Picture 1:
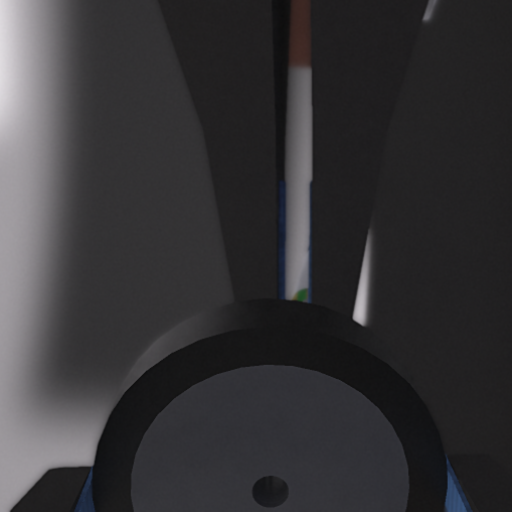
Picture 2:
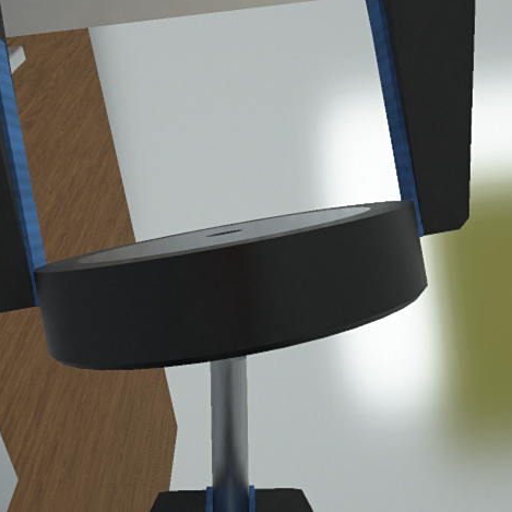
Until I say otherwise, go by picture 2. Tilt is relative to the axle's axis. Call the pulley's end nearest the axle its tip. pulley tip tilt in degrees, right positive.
9
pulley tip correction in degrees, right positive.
-9
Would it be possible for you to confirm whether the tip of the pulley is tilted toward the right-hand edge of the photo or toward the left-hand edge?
It is tilted toward the right-hand edge.
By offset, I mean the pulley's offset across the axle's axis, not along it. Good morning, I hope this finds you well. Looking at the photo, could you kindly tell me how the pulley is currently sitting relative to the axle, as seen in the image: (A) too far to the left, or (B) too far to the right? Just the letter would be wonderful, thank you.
B
